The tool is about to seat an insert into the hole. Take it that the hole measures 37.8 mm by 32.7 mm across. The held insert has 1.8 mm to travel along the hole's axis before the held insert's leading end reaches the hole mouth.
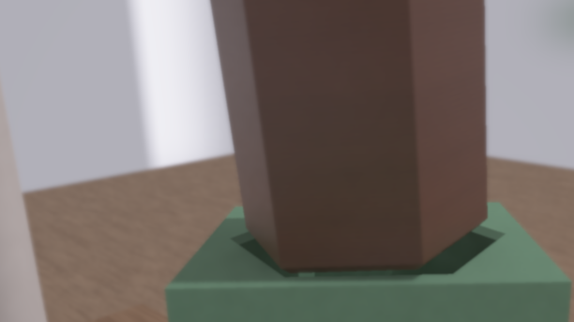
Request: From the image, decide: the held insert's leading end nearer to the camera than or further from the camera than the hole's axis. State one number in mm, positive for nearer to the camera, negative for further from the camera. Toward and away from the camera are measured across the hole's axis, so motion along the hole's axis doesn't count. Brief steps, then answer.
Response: Leading end at [365, 231], hole at [368, 236]
Gap along the axis ≈ 1.8 mm
Pushed straight in, it lands at [365, 244]
Its miss has a component of 7.9 px nearer to the camera
Scale that way ≈ 1.96 px/mm
Offset = 7.9 / 1.96 = 4.0 mm
Answer: 4.0
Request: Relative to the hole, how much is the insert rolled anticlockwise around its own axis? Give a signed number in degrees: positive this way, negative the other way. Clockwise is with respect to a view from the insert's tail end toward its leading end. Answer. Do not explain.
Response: -6
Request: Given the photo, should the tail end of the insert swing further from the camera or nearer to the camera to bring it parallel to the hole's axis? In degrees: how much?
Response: further, 5°
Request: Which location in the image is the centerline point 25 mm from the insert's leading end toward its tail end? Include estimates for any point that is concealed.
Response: [348, 43]
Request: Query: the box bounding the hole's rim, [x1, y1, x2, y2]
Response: [243, 209, 492, 274]
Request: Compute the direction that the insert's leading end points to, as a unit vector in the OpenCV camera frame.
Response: [0.08, 0.93, 0.36]
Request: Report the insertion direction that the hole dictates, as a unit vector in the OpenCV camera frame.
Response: [0.01, 0.96, 0.28]
